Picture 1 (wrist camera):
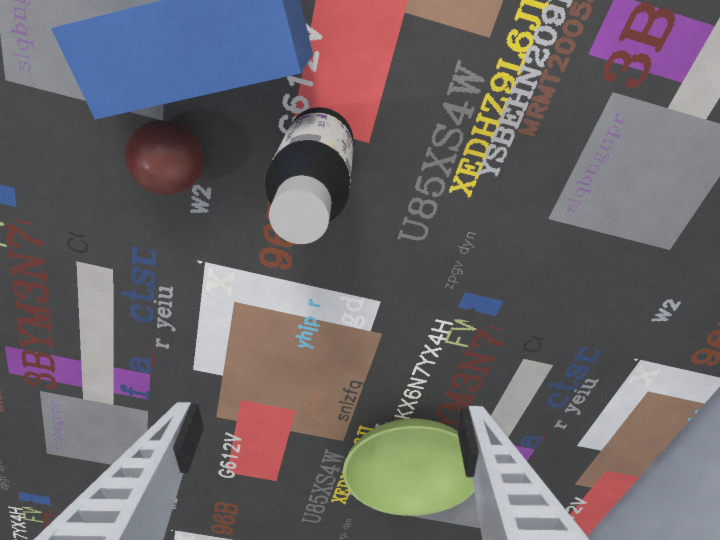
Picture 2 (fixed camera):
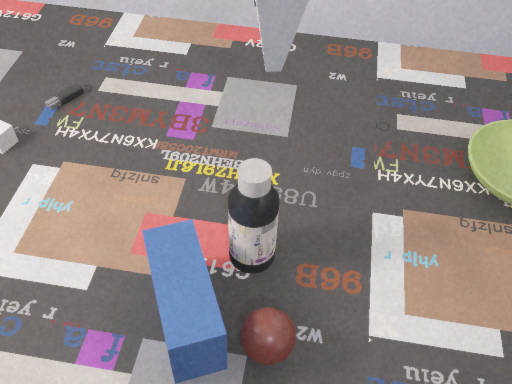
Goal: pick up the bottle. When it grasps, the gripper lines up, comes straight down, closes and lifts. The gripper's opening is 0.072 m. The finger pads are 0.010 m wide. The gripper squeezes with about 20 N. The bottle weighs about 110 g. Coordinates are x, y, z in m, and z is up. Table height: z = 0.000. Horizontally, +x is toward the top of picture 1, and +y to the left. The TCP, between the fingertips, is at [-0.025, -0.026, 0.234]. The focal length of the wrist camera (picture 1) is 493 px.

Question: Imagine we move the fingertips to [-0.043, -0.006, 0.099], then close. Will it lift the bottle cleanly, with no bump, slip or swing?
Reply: No.

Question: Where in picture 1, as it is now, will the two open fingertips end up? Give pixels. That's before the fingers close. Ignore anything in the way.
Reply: [243, 243] and [378, 244]

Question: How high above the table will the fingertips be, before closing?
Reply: 0.099 m
